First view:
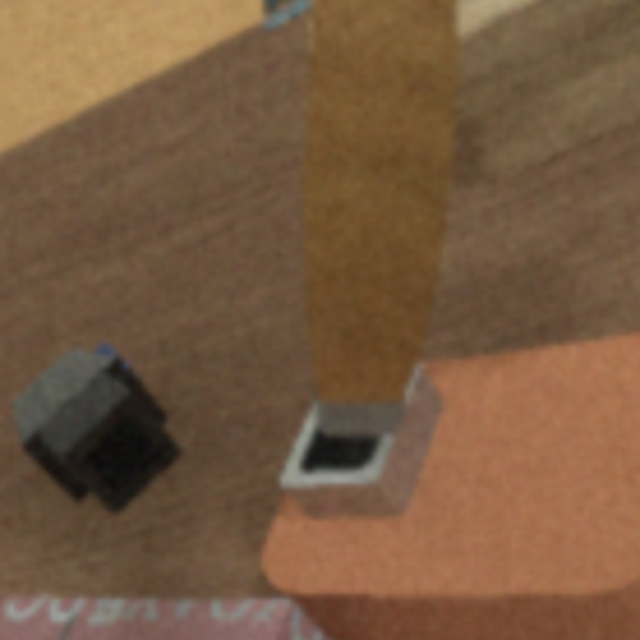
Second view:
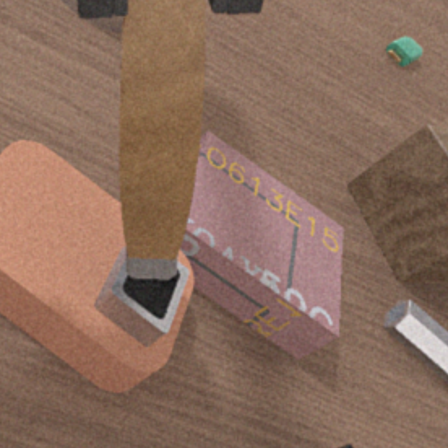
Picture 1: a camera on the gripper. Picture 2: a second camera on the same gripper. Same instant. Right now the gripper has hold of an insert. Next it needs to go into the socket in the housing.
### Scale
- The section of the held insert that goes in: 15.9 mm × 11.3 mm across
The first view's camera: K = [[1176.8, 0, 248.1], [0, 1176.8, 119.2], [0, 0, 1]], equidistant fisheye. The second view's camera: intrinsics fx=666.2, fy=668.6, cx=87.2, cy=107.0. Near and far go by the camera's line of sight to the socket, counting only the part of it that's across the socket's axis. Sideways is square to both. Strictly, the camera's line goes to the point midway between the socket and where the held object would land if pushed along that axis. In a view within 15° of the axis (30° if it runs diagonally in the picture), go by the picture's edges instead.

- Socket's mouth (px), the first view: [351, 423]
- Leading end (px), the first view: [358, 393]
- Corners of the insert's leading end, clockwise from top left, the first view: [321, 353], [395, 354], [397, 435], [319, 434]
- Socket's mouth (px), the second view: [152, 280]
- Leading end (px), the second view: [150, 254]
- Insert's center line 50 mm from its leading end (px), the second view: [159, 71]
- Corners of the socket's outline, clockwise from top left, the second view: [143, 242], [181, 271], [162, 321], [121, 290]
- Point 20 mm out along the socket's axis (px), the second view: [202, 238]
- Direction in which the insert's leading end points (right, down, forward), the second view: [0.02, 0.80, 0.60]
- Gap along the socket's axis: 6.2 mm
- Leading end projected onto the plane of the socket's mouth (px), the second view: [136, 266]
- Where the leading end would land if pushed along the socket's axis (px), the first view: [380, 422]
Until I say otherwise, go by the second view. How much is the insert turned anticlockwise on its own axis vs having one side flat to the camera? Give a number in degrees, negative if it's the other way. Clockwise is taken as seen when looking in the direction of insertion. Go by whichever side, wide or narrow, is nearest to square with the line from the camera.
3
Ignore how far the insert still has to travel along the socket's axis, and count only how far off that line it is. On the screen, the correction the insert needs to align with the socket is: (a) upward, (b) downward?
(b) downward
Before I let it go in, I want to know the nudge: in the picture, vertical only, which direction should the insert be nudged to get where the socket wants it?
Down
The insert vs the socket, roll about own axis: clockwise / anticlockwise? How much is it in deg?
Anticlockwise, 19 deg
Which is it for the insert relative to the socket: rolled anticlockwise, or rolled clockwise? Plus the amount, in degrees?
Anticlockwise, 19 deg
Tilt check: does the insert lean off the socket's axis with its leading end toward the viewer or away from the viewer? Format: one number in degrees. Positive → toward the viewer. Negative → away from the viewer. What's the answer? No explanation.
-15
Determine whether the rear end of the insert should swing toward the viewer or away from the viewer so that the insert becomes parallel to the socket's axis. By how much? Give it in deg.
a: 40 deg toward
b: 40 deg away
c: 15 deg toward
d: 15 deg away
d
